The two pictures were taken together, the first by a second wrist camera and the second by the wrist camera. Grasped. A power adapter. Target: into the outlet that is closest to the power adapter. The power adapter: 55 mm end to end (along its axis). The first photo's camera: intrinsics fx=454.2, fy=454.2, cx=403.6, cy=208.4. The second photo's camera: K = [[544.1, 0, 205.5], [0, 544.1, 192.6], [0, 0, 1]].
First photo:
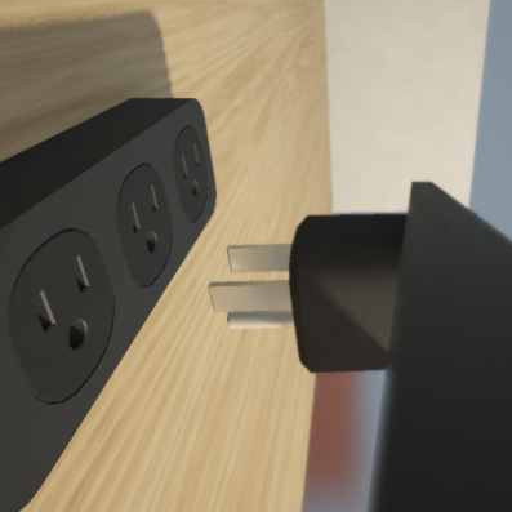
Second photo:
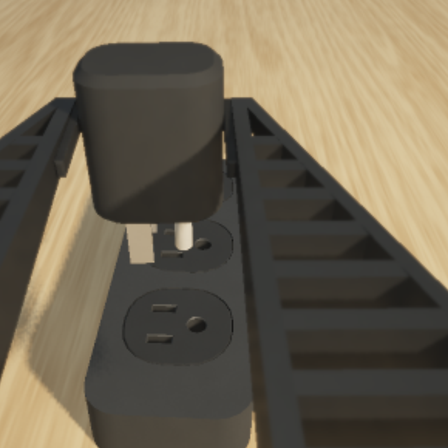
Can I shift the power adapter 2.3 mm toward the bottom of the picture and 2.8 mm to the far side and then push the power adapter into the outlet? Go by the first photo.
No. Tilt the power adapter's tail end 2 deg to the far side, pivoting on its tip. Roll it 3 deg clockwise, as seen from its tail end. Then make that move, and slide it straight in.
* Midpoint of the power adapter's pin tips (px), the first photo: (225, 296)
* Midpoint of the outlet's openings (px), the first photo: (70, 312)
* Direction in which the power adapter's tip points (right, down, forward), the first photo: [-1.00, 0.02, -0.06]
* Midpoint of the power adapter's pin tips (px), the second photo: (163, 246)
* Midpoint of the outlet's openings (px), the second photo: (178, 323)
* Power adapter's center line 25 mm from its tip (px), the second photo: (157, 171)
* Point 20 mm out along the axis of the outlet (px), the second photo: (176, 276)
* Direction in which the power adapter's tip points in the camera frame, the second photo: [0.01, 0.81, 0.58]
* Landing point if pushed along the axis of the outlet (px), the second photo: (166, 325)
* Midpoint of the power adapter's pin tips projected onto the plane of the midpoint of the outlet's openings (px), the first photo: (63, 301)
